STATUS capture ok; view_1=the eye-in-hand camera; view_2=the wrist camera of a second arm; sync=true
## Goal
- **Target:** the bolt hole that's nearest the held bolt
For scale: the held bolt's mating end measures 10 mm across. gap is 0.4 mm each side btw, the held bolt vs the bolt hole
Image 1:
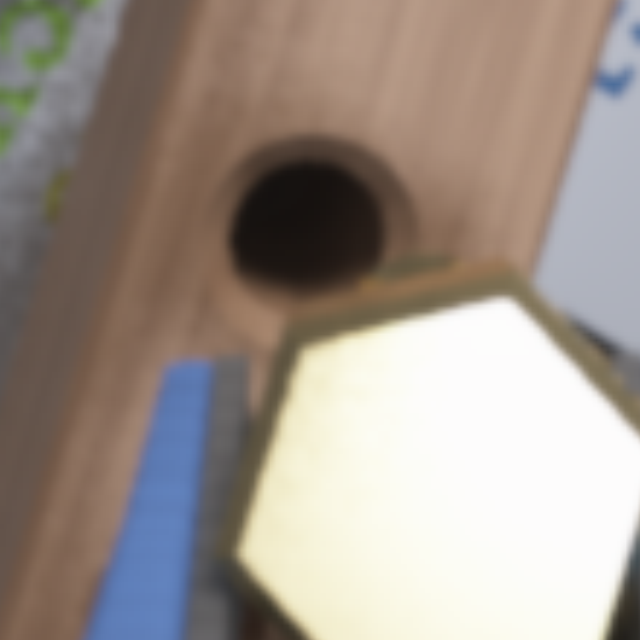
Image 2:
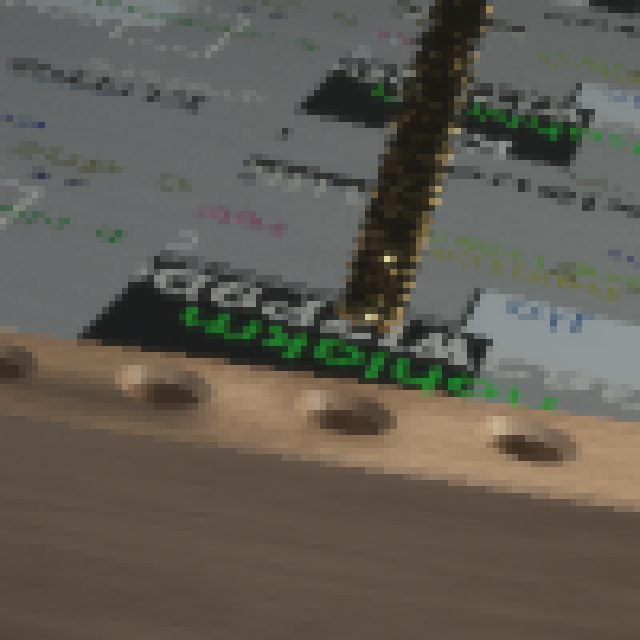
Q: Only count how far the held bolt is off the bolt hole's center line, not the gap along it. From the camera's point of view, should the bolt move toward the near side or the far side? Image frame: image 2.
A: Toward the far side.
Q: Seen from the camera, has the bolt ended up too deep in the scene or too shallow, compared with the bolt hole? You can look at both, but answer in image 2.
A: Too shallow
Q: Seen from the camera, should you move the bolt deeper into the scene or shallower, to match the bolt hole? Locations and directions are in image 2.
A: Deeper
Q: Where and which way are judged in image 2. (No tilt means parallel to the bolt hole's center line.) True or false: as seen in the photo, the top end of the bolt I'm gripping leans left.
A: False
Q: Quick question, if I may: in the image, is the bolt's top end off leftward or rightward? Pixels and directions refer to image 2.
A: It is off 2.1° rightward.
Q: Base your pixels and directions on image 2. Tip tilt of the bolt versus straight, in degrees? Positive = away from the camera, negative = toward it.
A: -10.6°
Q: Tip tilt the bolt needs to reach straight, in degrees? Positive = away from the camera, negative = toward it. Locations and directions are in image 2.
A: +10.6°
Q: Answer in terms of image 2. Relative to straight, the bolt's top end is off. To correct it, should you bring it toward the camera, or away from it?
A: toward
